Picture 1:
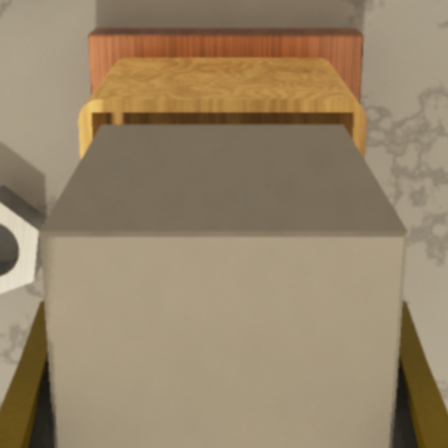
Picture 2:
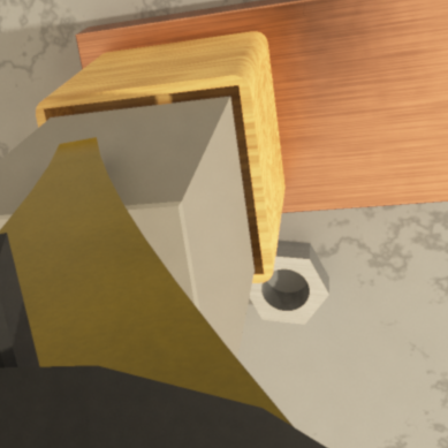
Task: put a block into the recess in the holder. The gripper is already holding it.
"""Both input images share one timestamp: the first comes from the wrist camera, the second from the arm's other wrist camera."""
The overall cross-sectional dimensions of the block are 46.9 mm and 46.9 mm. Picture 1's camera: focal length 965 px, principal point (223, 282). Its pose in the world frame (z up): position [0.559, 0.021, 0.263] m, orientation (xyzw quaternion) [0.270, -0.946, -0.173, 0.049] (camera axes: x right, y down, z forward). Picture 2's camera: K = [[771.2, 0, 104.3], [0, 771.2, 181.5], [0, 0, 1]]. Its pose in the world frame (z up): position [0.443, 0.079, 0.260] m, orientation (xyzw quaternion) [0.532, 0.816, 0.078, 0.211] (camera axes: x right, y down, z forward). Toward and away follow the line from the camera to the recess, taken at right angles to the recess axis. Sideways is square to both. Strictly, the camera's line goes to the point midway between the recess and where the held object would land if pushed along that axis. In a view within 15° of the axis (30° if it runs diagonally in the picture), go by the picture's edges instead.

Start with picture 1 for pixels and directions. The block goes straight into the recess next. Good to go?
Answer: Yes. It's lined up and straight, so push it straight in.
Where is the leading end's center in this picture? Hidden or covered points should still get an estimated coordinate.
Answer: (222, 239)
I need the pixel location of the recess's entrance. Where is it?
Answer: (222, 237)
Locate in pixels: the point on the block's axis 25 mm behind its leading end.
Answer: (222, 282)
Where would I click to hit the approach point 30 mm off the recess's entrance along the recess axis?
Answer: (222, 290)
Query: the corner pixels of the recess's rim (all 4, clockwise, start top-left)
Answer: (91, 112), (354, 112), (342, 351), (102, 351)
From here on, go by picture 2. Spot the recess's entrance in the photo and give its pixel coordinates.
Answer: (153, 191)
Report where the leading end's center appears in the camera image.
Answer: (152, 193)
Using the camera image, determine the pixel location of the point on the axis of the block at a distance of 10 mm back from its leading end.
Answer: (144, 208)
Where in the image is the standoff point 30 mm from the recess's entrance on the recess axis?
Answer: (127, 239)
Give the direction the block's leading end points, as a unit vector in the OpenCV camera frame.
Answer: [0.26, -0.35, 0.90]
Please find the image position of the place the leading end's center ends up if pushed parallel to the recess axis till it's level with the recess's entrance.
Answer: (153, 191)
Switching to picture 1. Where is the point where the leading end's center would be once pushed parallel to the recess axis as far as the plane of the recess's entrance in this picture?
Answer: (222, 237)
